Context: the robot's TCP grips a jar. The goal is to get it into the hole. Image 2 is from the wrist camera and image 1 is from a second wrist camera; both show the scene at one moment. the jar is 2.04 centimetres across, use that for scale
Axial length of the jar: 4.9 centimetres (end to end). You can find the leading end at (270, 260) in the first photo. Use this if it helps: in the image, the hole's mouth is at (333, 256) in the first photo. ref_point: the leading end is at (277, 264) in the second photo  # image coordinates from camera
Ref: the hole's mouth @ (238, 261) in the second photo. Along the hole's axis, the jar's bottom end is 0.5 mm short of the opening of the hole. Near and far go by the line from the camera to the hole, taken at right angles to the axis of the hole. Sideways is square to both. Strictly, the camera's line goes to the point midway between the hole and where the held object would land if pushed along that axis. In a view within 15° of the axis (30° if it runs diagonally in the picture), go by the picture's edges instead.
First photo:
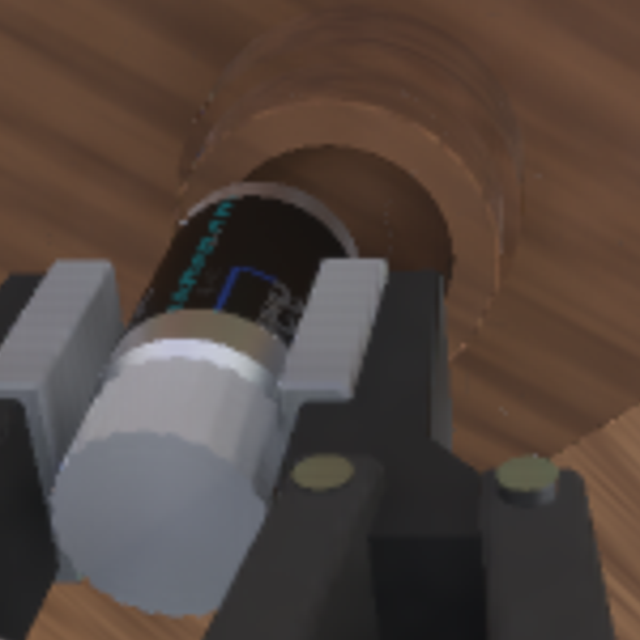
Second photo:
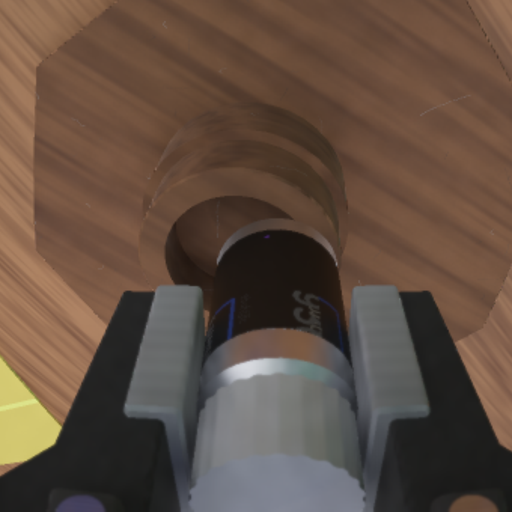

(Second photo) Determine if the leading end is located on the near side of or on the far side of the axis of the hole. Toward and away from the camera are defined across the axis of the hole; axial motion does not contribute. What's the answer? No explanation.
near side
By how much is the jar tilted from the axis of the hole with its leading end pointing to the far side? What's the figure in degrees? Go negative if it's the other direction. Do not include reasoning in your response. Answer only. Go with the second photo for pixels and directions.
+1.1
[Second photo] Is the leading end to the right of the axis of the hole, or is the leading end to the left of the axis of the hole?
right
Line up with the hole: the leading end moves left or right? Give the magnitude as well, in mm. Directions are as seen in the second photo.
left, 6.8 mm
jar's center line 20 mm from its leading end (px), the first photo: (230, 352)
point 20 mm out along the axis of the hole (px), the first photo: (308, 346)
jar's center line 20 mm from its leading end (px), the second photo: (277, 339)
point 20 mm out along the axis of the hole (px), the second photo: (225, 336)
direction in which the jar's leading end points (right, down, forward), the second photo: [0.00, -0.39, 0.92]
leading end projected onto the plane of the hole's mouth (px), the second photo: (277, 262)
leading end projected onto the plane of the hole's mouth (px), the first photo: (270, 258)
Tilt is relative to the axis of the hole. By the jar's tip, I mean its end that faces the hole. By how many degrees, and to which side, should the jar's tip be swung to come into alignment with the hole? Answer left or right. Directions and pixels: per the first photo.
2.0 degrees, left
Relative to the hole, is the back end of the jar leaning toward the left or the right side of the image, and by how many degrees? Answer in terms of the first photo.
Toward the left side, 2.0 degrees
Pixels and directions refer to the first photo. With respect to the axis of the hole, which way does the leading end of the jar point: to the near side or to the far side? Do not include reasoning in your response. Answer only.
near side
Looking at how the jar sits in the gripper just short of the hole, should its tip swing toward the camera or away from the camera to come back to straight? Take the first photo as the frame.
Its tip should swing 1.7° away from the camera.
